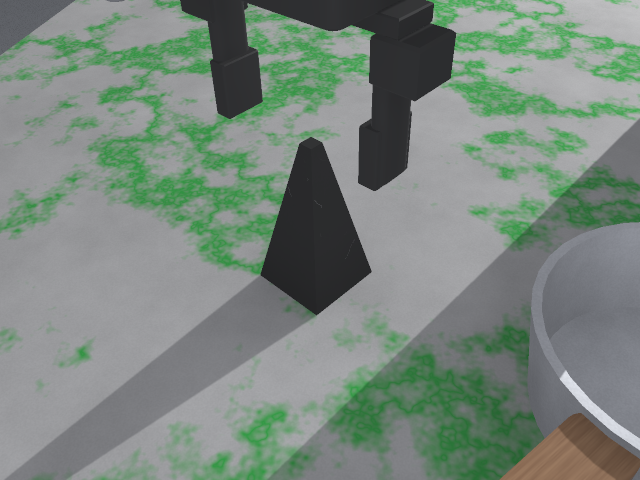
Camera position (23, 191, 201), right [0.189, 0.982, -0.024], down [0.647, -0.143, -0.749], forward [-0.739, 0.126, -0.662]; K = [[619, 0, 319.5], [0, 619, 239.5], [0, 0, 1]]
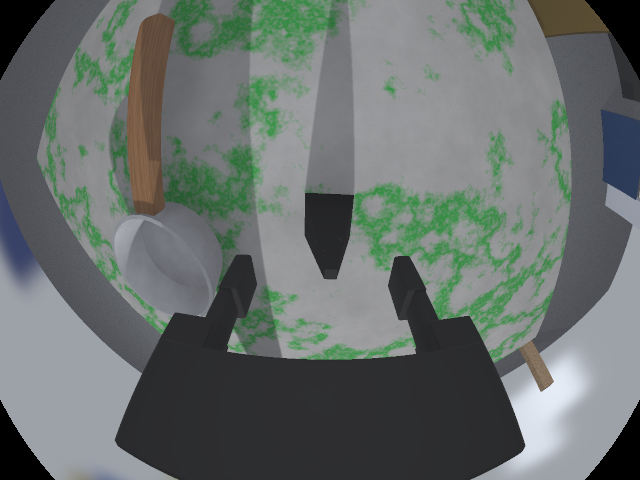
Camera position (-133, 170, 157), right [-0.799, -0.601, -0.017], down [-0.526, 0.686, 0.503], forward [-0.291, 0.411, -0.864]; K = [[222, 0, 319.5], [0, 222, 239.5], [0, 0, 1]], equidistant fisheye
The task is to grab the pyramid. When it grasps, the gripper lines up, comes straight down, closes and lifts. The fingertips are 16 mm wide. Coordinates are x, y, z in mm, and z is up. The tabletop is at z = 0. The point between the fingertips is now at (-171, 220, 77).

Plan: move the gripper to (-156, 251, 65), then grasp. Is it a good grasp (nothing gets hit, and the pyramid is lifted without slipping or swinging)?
No.
